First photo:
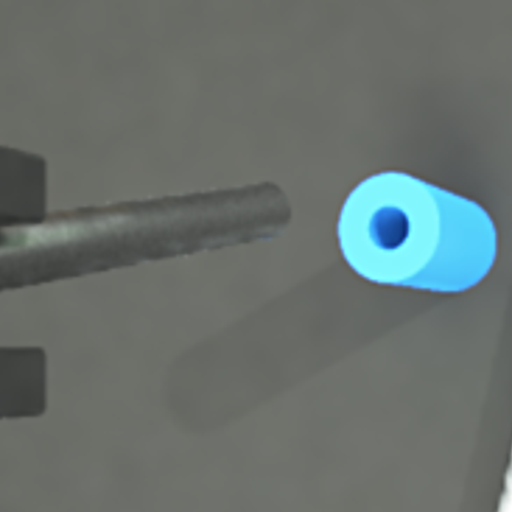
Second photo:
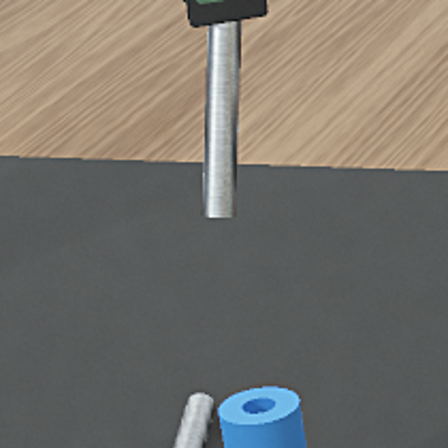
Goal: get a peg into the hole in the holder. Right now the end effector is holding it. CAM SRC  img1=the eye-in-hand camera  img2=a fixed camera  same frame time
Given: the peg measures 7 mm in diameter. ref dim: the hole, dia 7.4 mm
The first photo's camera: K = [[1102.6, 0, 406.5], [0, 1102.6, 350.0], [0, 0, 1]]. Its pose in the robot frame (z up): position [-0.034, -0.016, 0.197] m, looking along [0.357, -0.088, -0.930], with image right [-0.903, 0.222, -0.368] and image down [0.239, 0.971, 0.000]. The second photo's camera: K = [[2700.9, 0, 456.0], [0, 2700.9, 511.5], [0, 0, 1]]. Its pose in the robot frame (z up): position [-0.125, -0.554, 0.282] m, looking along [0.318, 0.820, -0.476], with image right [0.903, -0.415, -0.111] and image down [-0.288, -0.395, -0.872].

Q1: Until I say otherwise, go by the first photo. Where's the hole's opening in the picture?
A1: (389, 227)
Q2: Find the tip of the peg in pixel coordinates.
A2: (268, 210)
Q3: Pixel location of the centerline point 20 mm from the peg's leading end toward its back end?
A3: (152, 229)
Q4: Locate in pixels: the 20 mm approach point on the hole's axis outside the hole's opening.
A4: (336, 213)
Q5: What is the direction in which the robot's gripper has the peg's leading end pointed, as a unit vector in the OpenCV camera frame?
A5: [0.54, -0.21, 0.81]
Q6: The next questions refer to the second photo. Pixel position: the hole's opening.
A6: (258, 405)
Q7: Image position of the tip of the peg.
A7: (218, 215)
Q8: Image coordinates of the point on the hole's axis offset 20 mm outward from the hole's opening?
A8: (245, 321)
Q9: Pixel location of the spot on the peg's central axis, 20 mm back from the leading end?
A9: (221, 118)
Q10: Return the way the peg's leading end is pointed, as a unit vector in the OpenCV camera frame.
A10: [-0.05, 0.97, 0.25]
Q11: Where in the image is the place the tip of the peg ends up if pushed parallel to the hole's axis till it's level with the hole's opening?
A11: (249, 402)
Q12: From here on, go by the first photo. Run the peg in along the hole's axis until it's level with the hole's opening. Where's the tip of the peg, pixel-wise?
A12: (398, 242)
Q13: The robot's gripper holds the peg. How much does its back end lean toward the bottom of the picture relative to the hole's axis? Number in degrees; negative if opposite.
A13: 15
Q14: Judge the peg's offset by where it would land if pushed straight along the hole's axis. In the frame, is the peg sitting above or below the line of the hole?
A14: Below
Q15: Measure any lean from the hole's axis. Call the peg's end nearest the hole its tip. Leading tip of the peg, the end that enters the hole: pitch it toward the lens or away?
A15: Away
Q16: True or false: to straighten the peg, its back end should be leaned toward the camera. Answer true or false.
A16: true
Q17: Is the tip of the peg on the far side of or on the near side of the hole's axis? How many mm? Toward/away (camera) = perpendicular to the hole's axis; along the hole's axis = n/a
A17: 2.3 mm to the near side
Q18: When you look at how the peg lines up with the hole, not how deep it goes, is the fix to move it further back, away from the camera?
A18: Yes
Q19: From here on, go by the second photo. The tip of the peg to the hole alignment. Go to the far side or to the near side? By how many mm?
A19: 2.3 mm to the near side
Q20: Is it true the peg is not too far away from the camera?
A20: No
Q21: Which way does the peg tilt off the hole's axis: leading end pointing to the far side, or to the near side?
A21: near side
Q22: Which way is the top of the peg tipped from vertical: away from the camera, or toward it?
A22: away
